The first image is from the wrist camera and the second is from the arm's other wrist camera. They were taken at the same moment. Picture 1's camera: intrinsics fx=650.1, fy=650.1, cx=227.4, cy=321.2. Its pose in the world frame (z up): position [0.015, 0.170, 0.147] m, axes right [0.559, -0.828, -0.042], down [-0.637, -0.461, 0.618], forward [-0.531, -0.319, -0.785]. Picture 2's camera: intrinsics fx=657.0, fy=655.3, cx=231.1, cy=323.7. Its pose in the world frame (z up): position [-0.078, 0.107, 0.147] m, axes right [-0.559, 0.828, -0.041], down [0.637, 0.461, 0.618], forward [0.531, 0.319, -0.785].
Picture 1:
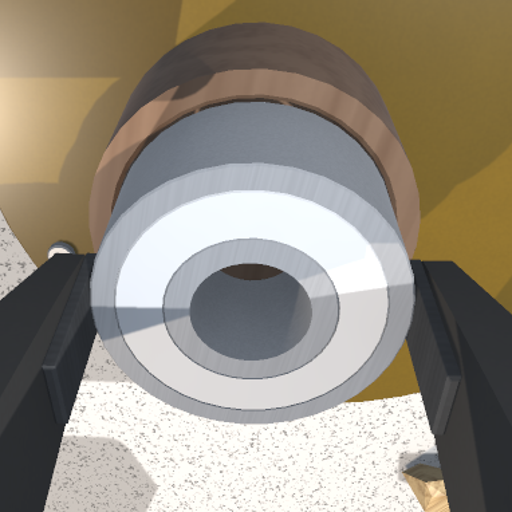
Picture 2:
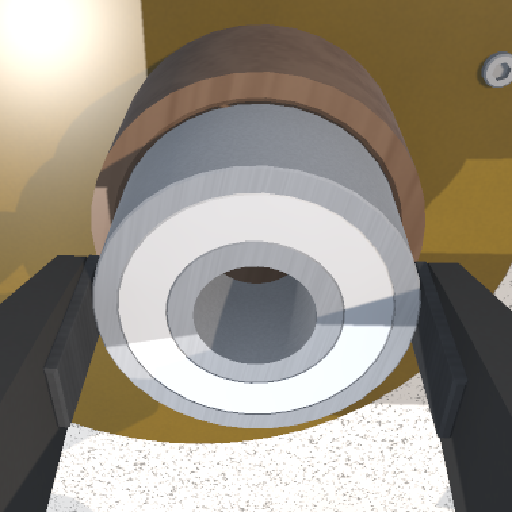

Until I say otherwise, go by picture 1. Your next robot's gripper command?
It's lined up and straight, so push it straight in.
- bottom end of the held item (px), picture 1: (252, 237)
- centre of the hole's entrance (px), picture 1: (252, 236)
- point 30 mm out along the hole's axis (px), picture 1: (249, 354)
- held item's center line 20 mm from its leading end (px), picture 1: (250, 310)
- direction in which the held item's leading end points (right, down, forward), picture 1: [0.04, -0.62, 0.78]
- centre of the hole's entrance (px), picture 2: (256, 240)
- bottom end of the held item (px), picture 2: (256, 240)
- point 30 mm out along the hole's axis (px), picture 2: (253, 359)
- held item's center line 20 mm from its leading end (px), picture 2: (254, 313)
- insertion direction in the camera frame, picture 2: [0.04, -0.62, 0.79]
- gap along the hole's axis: 0.0 cm
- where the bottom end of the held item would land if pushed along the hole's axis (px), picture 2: (256, 239)
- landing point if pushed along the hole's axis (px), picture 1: (252, 237)
